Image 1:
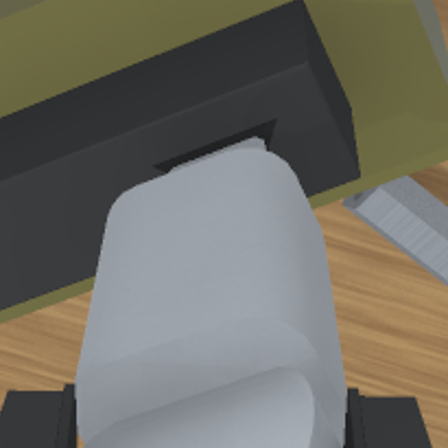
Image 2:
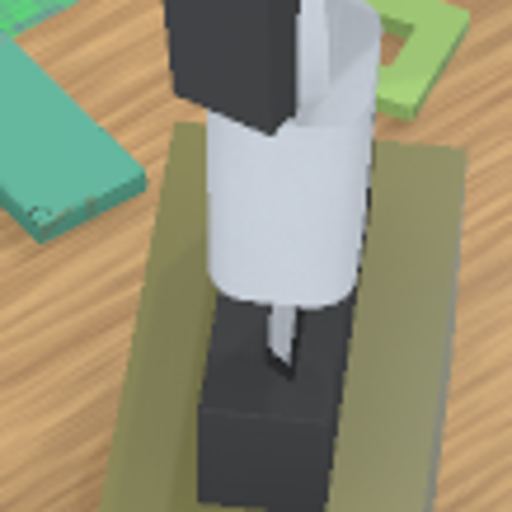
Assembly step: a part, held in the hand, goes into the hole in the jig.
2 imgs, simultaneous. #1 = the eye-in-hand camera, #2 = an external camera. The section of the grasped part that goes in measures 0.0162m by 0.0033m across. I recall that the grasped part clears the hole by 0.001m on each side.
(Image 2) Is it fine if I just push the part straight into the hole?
Yes. It's lined up and straight, so slide it straight in.
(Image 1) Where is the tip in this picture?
(217, 159)
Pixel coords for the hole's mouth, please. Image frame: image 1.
(221, 156)
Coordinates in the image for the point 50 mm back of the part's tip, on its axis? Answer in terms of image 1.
(213, 367)
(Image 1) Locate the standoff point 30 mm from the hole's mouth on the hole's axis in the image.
(219, 271)
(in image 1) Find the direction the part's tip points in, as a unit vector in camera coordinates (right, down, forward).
[0.04, -0.50, 0.86]
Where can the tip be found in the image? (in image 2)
(284, 332)
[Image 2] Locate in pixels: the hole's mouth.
(284, 336)
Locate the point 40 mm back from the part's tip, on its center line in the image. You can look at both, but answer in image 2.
(290, 154)
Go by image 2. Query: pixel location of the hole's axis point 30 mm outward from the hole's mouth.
(288, 204)
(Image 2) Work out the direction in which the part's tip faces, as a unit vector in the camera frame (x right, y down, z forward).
[0.03, 0.69, 0.72]
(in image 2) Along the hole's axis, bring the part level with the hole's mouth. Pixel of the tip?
(284, 333)
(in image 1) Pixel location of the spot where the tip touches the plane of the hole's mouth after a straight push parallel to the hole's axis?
(217, 158)
